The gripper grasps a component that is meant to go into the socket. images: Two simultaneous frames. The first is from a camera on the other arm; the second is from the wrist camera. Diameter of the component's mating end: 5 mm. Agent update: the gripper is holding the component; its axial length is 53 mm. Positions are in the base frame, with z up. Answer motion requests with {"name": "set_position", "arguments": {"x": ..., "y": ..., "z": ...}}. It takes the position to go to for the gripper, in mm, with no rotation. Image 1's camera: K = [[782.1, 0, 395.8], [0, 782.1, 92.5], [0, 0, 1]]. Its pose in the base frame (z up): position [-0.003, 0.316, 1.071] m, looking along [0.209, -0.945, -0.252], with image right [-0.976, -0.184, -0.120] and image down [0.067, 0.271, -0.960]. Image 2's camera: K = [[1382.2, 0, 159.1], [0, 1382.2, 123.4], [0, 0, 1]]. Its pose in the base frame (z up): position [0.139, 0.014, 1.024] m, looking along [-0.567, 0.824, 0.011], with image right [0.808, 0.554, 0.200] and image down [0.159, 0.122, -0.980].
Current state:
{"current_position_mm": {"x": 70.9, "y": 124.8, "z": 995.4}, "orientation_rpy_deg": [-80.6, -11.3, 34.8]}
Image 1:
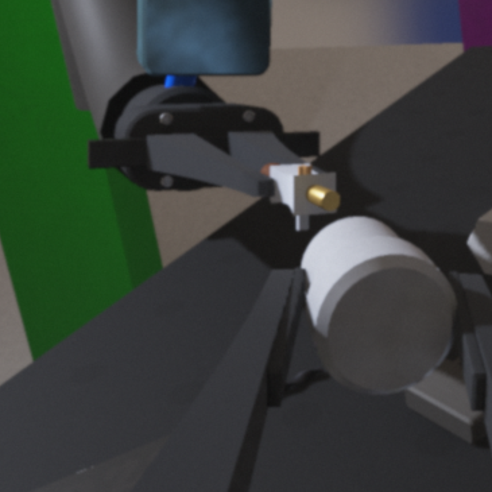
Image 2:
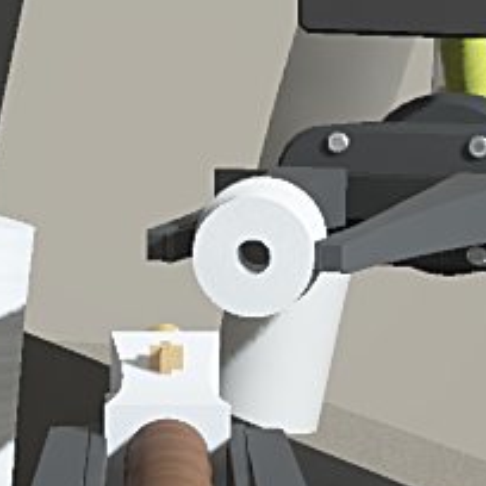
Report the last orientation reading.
[-80.6, -11.3, 34.8]
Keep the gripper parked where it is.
{"name": "set_position", "arguments": {"x": 70.9, "y": 124.8, "z": 995.4}}
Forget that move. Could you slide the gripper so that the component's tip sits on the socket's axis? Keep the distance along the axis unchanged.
{"name": "set_position", "arguments": {"x": 76.0, "y": 127.1, "z": 1000.2}}
